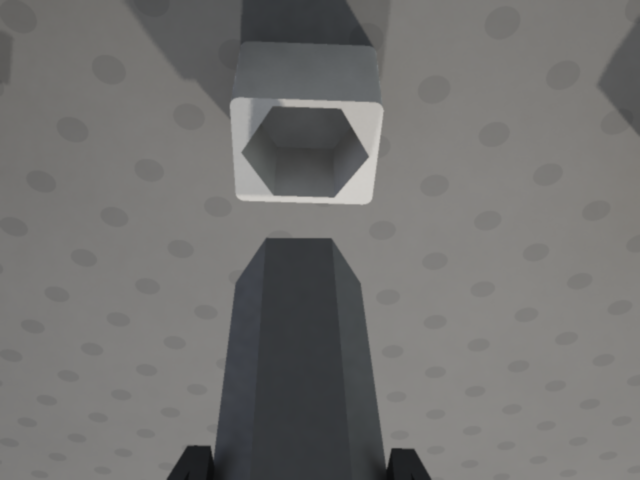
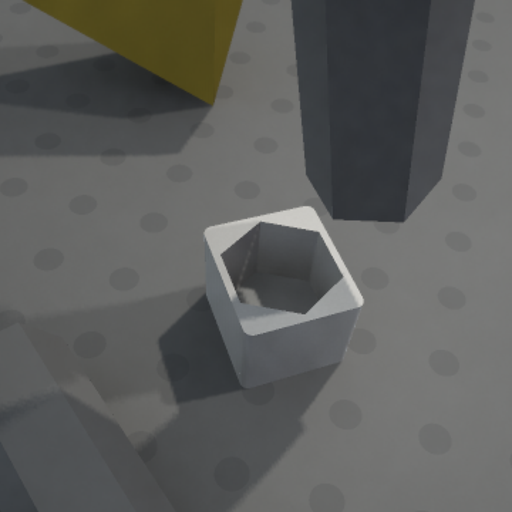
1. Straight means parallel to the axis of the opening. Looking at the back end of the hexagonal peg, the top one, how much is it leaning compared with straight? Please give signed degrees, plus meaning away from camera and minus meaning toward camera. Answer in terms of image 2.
-5°
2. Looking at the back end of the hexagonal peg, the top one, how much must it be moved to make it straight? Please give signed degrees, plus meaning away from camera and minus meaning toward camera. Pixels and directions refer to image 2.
+5°
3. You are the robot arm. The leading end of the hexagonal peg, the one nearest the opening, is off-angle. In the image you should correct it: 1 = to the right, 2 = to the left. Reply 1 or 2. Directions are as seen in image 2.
2
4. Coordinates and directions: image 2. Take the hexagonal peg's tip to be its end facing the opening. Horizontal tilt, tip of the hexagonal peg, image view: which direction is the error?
Right
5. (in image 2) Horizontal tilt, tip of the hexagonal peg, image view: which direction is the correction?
Left
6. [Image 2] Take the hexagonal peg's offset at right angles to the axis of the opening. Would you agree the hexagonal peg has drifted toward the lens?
No
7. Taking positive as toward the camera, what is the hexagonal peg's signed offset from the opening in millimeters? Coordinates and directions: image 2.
-10 mm
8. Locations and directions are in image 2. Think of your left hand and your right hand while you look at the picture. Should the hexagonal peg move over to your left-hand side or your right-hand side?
It should move over to the left-hand side.
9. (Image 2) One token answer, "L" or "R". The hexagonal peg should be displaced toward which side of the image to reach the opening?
L
